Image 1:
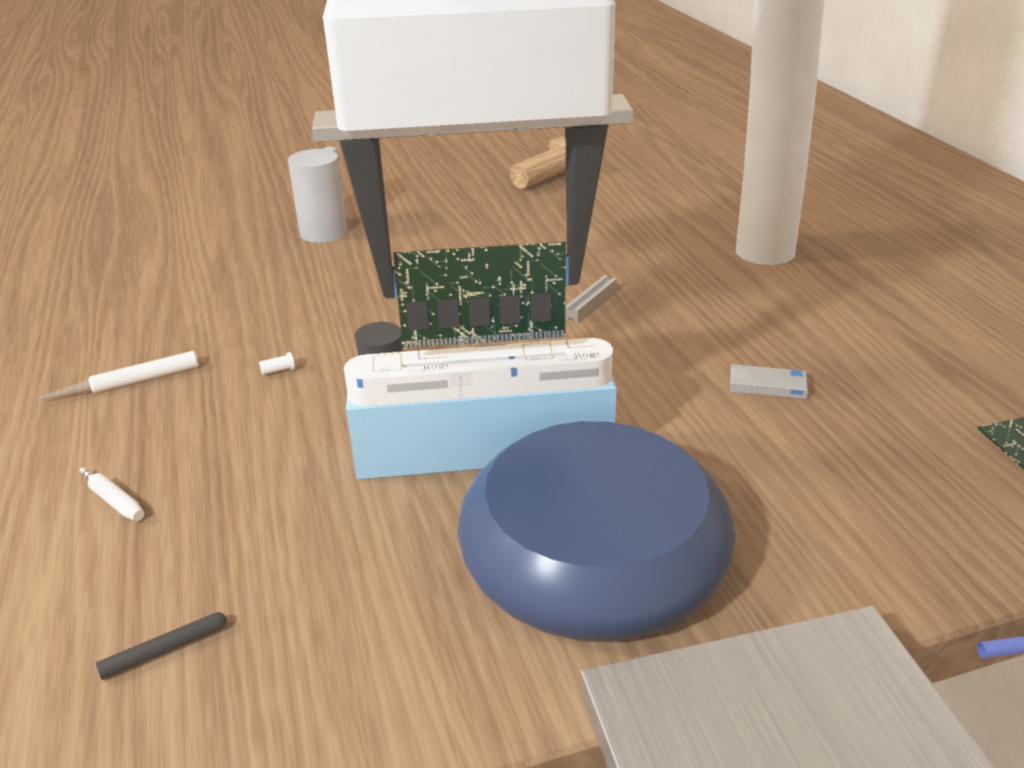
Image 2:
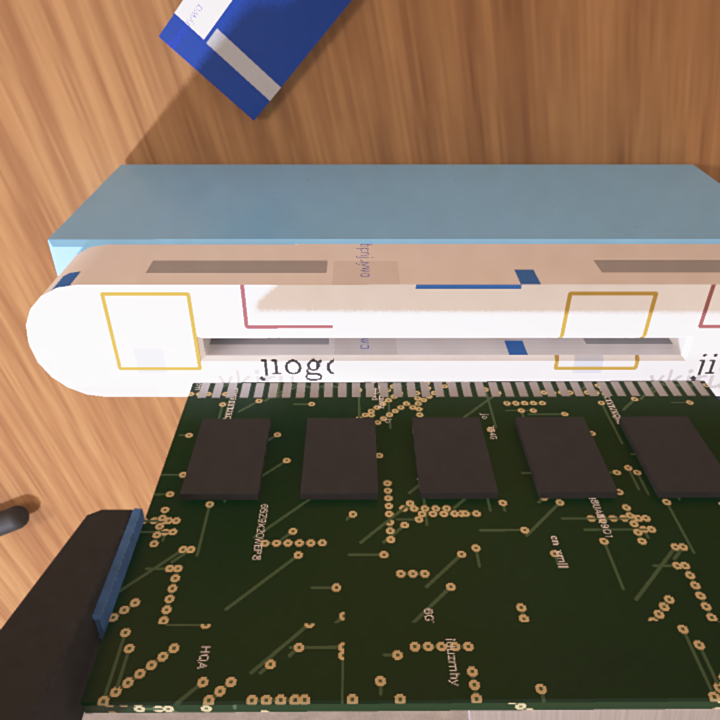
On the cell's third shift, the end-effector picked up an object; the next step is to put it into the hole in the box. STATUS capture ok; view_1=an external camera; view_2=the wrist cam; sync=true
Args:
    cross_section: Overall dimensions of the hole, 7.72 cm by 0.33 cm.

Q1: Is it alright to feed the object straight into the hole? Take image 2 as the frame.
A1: Yes. It's lined up and straight, so slide it straight in.
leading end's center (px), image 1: [484, 342]
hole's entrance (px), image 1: [486, 358]
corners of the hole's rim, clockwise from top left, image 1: [403, 362], [566, 350], [567, 354], [403, 366]
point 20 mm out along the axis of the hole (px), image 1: [484, 321]
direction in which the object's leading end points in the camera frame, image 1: [0.02, 0.83, 0.55]
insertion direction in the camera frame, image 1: [0.02, 0.83, 0.56]
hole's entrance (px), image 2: [444, 348]
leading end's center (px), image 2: [448, 385]
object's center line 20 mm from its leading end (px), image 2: [467, 479]
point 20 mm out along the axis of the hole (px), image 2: [460, 428]
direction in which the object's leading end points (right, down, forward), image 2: [-0.01, -0.55, 0.83]
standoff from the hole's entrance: 9.4 mm
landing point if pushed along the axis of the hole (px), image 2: [441, 350]
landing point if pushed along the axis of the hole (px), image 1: [485, 359]

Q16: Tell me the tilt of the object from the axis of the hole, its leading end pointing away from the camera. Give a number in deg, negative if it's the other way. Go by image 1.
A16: 0

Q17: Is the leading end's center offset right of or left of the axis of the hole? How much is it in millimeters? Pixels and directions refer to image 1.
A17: 0.4 mm left
